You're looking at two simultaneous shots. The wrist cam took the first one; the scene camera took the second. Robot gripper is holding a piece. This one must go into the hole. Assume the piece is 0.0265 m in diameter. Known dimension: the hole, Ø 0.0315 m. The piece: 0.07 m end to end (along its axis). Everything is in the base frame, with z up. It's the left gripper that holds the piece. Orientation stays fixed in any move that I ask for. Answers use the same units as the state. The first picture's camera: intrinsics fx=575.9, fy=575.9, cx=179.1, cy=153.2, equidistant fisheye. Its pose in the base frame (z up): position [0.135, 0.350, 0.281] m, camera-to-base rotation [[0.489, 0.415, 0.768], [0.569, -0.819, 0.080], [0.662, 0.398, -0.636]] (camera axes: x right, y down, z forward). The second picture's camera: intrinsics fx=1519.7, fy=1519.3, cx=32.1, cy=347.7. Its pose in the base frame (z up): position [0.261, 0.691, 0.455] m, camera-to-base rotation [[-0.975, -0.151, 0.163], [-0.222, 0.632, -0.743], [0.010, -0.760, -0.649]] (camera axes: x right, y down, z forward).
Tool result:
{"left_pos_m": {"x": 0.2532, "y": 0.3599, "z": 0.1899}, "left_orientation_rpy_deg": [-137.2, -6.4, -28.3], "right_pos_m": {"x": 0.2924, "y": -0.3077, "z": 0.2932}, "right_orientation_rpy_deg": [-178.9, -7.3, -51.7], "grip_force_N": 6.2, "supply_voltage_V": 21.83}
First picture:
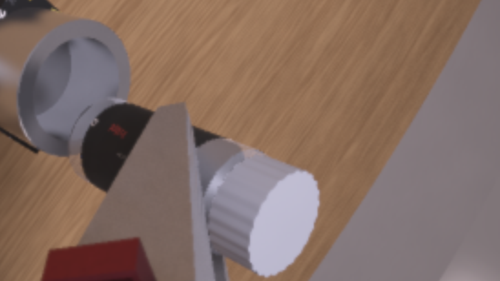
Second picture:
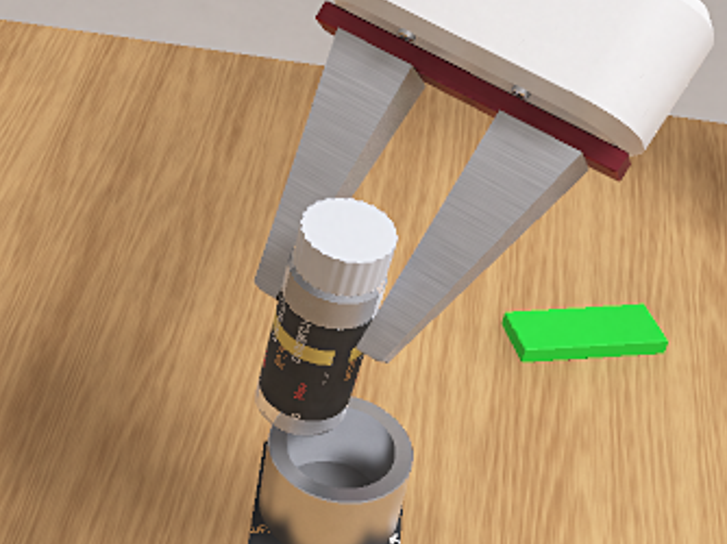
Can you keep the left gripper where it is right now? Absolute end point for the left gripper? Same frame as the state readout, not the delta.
{"x": 0.2532, "y": 0.3599, "z": 0.1899}
